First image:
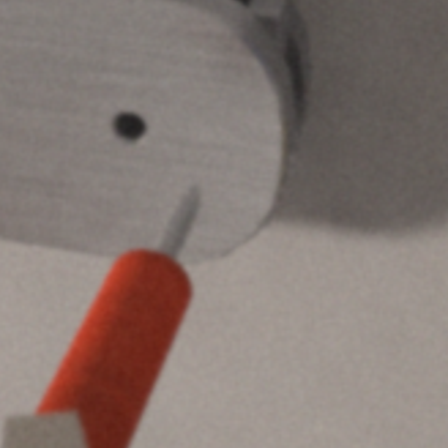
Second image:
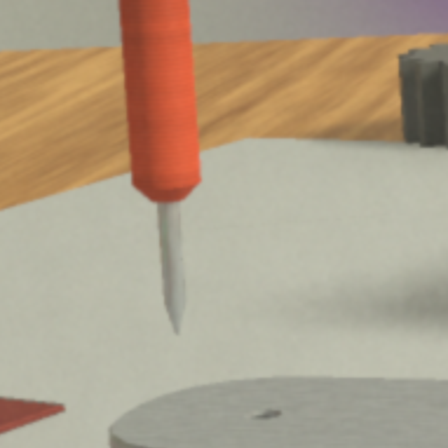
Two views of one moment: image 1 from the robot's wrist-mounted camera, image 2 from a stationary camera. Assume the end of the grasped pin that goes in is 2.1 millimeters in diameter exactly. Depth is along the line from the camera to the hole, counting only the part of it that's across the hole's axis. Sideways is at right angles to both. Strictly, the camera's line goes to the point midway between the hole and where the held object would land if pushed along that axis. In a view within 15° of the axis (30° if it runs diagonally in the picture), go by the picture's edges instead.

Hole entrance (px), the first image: (129, 128)
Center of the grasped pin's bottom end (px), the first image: (198, 184)
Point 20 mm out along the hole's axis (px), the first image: (59, 251)
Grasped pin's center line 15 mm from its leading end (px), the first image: (149, 286)
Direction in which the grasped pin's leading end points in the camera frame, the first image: [0.33, -0.50, 0.80]
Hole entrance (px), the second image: (263, 414)
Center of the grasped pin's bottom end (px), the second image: (177, 334)
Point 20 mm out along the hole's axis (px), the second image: (248, 206)
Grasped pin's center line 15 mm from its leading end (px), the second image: (166, 179)
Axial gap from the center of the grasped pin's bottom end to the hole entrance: 7.6 mm
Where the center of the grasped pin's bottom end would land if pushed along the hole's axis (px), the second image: (183, 412)
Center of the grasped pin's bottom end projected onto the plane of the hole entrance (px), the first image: (218, 140)
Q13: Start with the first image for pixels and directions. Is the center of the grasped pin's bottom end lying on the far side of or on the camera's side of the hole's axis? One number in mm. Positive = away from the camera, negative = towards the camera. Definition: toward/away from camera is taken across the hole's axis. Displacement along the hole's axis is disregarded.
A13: -3.2
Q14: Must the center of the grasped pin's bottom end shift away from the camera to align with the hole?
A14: Yes
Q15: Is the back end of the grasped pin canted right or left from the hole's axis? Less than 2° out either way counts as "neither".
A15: neither
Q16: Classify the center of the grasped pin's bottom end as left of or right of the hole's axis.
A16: Right
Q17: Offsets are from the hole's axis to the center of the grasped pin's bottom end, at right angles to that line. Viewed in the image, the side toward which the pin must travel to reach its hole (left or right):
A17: Left
